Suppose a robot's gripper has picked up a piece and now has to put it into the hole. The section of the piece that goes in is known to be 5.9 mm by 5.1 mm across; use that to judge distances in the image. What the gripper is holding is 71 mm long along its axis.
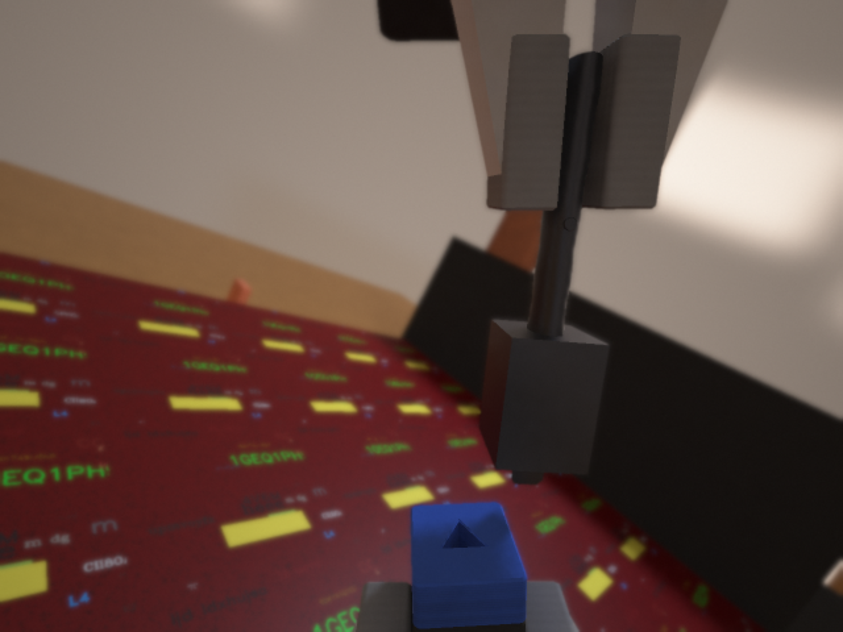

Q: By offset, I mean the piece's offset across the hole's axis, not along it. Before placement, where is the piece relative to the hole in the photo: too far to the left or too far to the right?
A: It's too far to the right.

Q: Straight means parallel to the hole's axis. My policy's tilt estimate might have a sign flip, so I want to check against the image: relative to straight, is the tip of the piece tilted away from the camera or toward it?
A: The tip is tilted toward the camera.

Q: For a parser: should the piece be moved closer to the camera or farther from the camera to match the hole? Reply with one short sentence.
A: It should be moved closer to the camera.

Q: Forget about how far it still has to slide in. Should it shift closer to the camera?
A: Yes

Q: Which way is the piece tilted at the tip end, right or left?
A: Left

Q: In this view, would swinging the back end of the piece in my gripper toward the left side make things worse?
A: No
